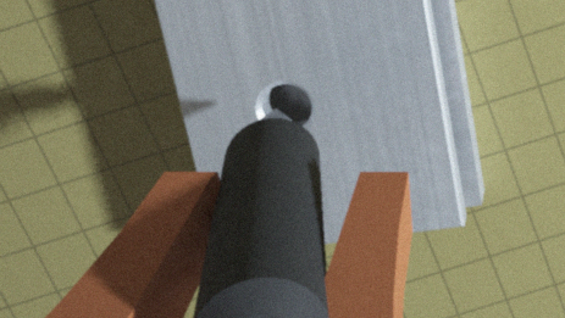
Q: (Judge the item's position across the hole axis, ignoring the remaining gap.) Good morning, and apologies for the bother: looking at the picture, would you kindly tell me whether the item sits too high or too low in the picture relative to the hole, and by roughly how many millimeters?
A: Too high, by 3 mm
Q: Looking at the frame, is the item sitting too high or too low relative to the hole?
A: Too high
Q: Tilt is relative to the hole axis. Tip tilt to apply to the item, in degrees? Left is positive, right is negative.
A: -15°
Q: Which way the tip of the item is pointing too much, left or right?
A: It points too much to the left.
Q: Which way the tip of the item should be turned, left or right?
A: It should be turned to the right.
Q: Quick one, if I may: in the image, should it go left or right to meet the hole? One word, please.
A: left
